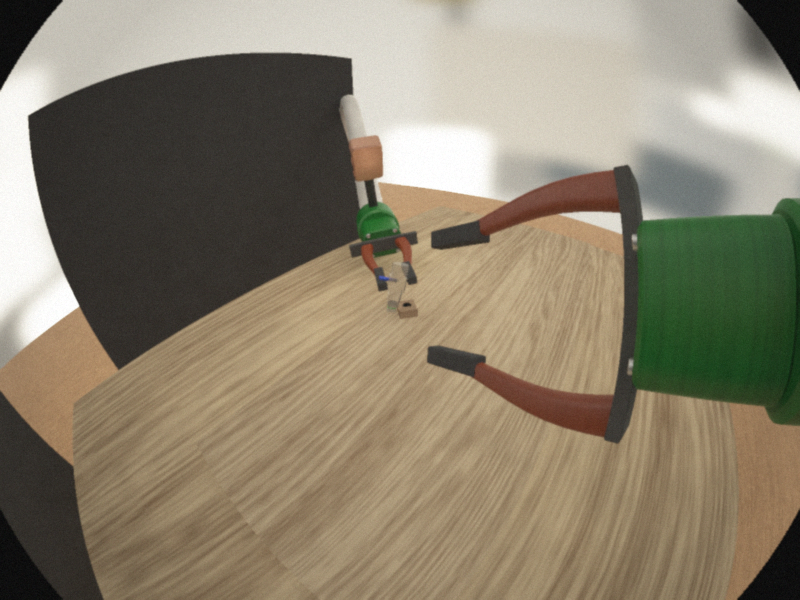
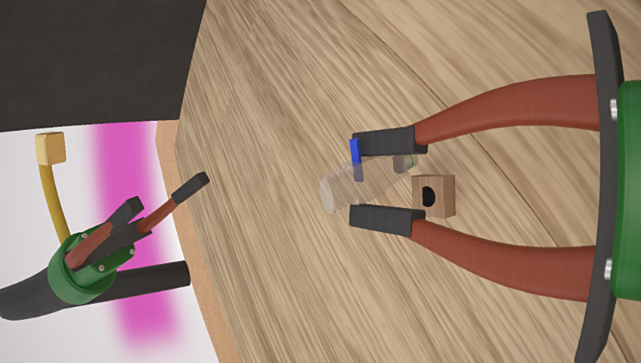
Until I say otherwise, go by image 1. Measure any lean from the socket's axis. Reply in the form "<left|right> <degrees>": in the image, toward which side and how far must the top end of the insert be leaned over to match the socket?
left 12.9
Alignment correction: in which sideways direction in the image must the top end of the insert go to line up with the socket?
Left
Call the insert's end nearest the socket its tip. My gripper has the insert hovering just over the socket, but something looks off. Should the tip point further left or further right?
Further right.
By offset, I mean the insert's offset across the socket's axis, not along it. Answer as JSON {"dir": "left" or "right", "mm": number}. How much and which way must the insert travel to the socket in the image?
{"dir": "right", "mm": 16.8}
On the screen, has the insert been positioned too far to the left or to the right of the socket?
It has been positioned too far to the left.
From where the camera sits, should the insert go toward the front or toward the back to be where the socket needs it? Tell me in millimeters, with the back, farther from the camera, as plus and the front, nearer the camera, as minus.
+10.8 mm
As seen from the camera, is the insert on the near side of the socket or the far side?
near
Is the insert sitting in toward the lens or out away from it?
in
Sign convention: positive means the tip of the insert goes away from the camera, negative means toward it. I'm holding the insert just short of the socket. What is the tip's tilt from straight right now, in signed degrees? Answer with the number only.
-3.3
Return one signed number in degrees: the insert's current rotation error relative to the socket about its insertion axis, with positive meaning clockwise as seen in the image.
9.1
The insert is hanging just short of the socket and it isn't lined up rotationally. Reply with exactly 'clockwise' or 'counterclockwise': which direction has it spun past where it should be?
clockwise
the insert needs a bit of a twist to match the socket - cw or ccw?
ccw
